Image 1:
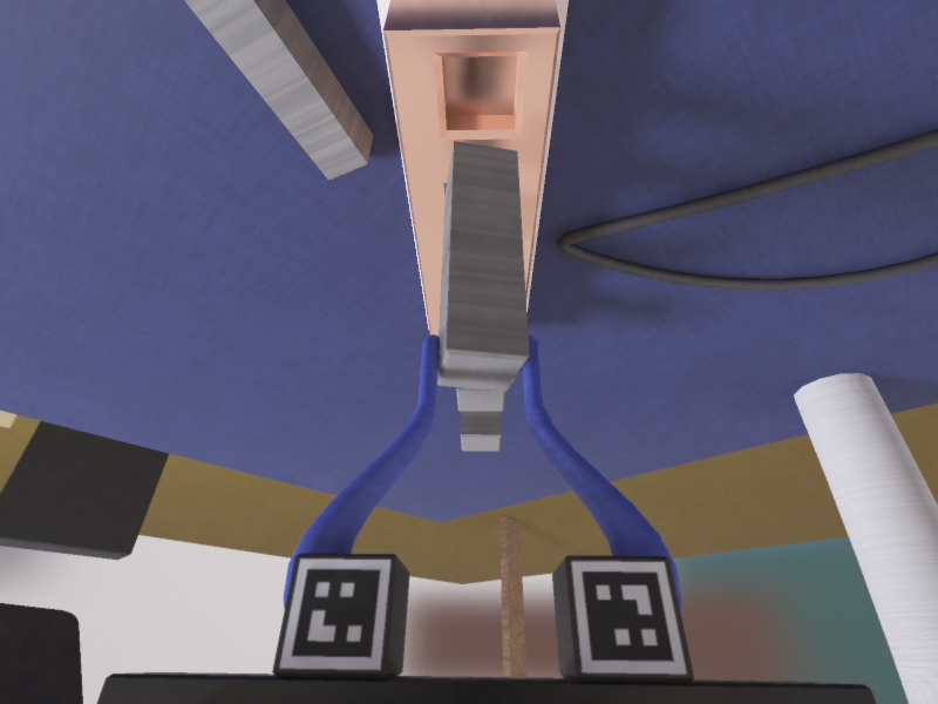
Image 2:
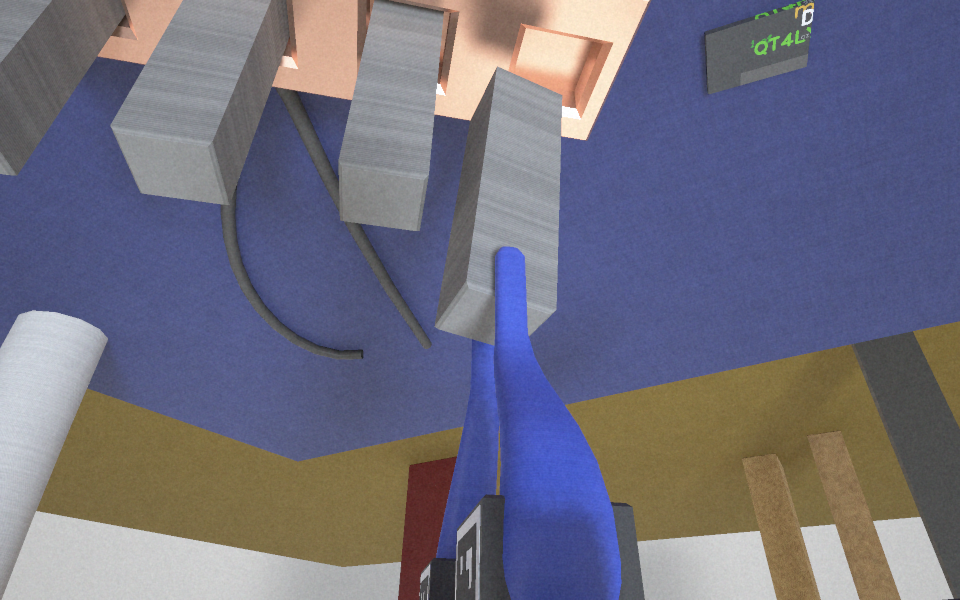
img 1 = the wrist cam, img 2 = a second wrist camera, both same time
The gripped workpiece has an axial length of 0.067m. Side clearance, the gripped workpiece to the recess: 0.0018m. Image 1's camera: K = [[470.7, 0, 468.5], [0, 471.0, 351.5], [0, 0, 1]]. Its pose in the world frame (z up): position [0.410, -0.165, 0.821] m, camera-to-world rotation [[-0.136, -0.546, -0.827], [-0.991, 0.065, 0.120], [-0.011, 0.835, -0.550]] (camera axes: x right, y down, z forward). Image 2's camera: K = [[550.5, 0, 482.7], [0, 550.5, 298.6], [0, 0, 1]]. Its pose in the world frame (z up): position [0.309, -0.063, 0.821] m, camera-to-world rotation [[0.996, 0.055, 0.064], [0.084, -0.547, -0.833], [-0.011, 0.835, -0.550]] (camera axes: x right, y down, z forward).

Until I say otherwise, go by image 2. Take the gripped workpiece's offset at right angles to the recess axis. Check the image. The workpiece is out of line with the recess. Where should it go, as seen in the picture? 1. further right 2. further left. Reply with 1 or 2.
1
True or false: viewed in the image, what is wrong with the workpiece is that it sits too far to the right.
False
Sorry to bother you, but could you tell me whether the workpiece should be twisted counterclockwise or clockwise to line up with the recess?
Counterclockwise
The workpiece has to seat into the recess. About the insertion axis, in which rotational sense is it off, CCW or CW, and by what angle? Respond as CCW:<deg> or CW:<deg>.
CW:11
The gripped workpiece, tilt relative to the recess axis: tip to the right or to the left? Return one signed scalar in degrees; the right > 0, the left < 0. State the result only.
5
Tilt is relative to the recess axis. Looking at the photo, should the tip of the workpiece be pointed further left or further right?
It should be pointed further left.
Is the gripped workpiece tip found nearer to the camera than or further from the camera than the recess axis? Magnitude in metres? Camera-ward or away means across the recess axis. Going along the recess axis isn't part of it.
nearer, 0.0040 m
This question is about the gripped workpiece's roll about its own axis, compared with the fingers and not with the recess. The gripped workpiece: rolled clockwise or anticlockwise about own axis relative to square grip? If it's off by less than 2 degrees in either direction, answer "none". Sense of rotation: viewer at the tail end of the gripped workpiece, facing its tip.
clockwise
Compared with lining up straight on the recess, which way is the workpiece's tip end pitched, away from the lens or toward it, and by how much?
Away from the lens, 2°
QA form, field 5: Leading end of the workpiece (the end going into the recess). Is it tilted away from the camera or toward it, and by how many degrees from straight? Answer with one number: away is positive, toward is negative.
2°
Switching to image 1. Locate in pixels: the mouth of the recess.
(480, 99)
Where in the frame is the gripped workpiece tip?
(479, 169)
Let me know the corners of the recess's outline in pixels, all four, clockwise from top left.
(441, 60), (519, 59), (515, 133), (446, 134)
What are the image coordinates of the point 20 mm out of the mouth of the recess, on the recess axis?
(480, 139)
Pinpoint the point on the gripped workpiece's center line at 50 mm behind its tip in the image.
(479, 312)
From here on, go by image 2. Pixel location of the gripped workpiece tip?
(514, 106)
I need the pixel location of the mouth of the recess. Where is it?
(553, 75)
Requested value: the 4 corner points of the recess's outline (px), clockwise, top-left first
(526, 32), (603, 47), (576, 113), (507, 100)
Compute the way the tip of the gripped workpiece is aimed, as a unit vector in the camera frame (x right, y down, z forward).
[0.10, -0.82, 0.56]
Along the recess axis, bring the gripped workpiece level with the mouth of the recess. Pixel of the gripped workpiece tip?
(513, 66)
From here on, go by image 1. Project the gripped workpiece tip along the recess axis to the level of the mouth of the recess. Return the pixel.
(479, 135)
